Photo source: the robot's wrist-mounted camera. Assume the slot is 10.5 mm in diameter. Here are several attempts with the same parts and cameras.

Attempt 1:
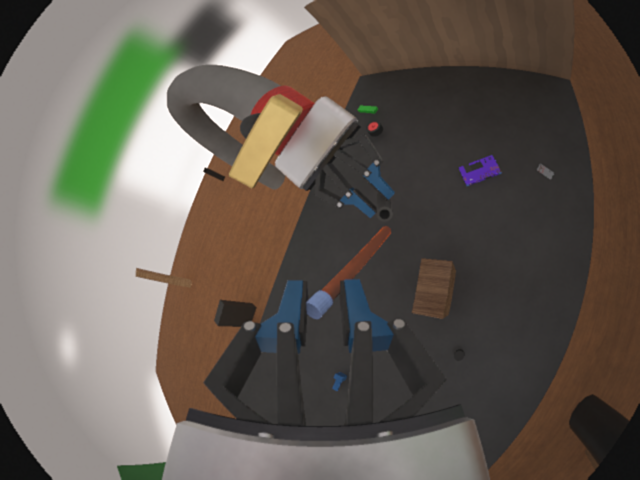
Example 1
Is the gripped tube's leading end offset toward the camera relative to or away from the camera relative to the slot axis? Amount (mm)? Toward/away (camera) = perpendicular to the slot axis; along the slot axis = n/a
toward, 1 mm
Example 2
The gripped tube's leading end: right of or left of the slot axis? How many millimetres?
right, 1 mm
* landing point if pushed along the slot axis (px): [385, 213]
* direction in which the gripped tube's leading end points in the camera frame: [0.57, -0.41, 0.71]

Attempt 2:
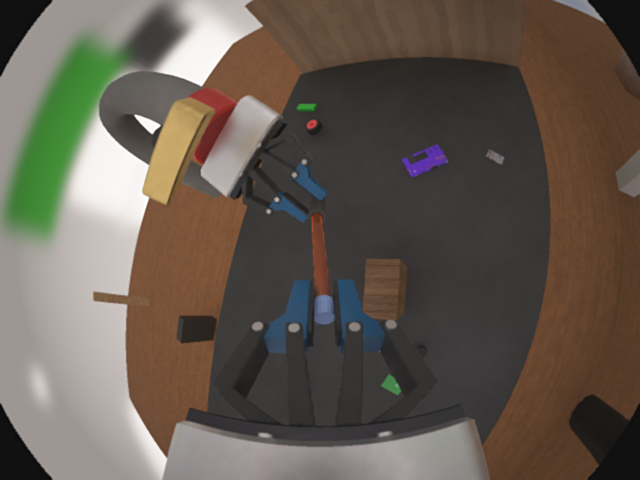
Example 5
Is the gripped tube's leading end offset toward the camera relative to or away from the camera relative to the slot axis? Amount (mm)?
toward, 4 mm
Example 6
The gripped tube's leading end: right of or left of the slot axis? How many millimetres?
0 mm
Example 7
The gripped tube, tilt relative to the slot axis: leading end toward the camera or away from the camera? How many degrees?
toward, 3.6 degrees
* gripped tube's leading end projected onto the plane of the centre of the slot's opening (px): [316, 213]
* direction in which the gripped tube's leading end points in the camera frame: [-0.05, -0.55, 0.83]

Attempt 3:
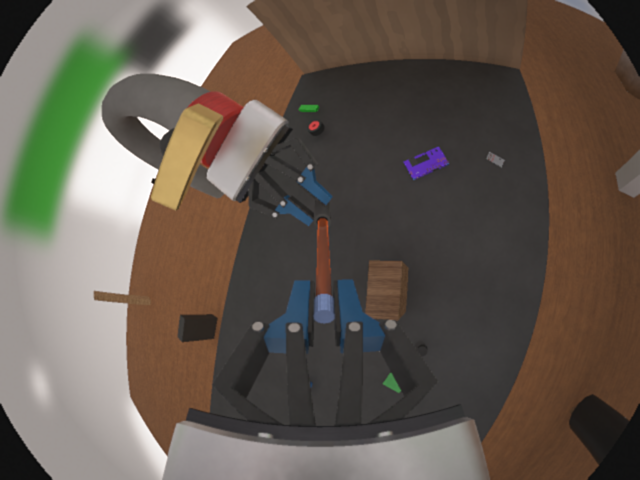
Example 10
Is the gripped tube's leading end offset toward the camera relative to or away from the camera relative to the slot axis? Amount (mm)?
toward, 5 mm
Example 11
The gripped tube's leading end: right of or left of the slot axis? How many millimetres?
0 mm
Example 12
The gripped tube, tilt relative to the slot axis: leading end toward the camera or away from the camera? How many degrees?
away, 0.1 degrees
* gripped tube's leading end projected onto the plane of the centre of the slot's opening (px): [322, 216]
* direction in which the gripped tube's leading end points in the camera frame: [0.00, -0.50, 0.86]

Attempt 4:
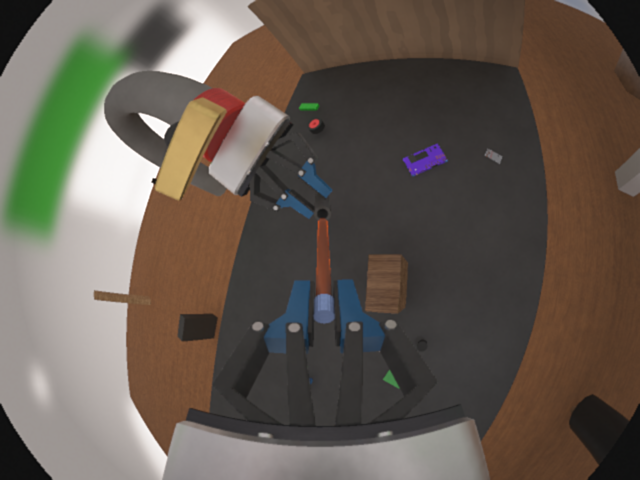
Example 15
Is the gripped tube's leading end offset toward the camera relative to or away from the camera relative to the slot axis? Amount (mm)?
0 mm
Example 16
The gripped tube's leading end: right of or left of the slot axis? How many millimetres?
0 mm
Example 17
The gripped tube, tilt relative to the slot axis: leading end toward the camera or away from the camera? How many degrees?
0.0 degrees
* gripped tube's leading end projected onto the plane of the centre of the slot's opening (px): [322, 214]
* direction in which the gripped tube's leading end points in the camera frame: [0.00, -0.50, 0.86]

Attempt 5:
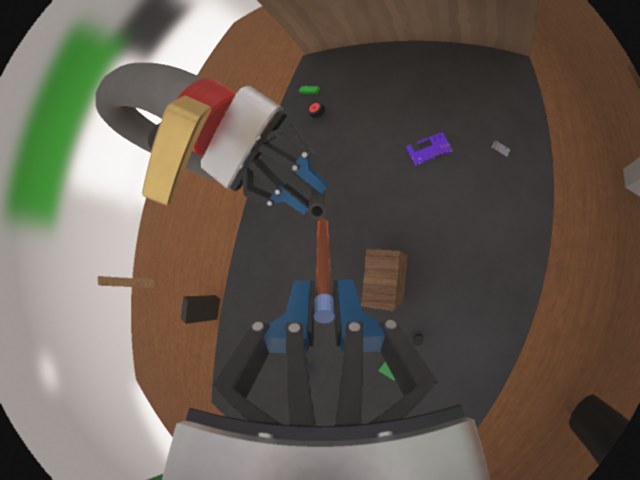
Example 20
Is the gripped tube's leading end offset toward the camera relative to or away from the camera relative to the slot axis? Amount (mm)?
away, 4 mm
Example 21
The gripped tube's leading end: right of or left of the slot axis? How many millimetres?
right, 5 mm
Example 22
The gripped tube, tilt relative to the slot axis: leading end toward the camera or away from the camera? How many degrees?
away, 5.5 degrees
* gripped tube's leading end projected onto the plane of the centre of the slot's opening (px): [322, 215]
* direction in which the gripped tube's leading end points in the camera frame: [0.00, -0.50, 0.86]

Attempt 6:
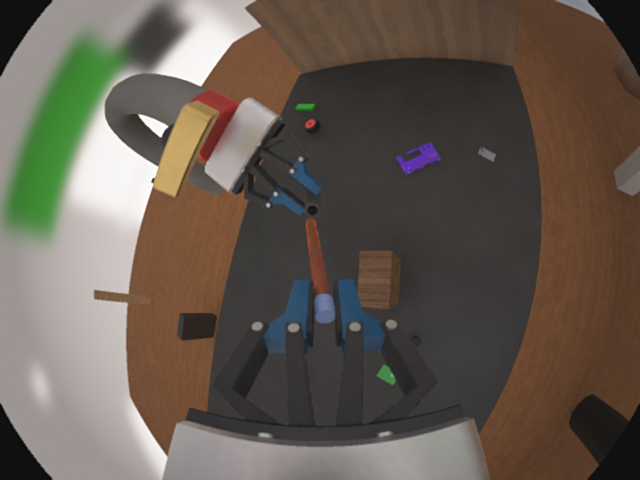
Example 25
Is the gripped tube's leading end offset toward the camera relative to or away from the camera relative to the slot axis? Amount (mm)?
0 mm
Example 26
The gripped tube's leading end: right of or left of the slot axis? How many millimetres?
left, 1 mm
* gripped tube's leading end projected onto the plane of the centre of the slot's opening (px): [311, 210]
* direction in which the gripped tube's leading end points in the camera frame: [-0.11, -0.50, 0.86]

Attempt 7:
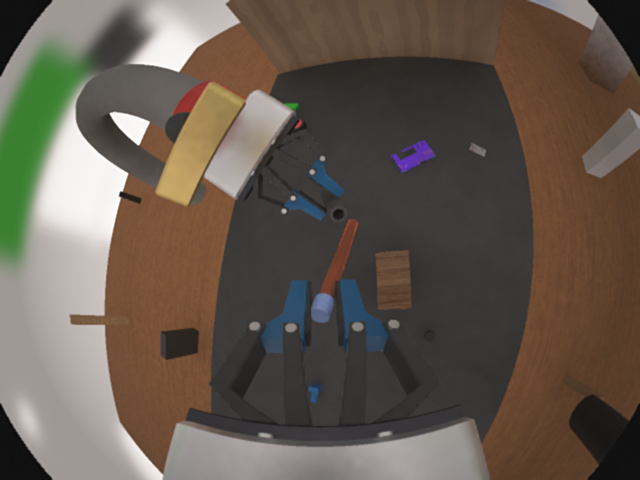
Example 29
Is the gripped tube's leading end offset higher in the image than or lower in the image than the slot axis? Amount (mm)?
lower, 3 mm
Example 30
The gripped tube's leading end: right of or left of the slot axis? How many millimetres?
right, 9 mm
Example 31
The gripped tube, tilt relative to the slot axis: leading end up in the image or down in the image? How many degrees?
up, 1.1 degrees
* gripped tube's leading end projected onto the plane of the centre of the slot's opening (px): [348, 216]
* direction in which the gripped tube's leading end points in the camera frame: [0.28, -0.49, 0.83]
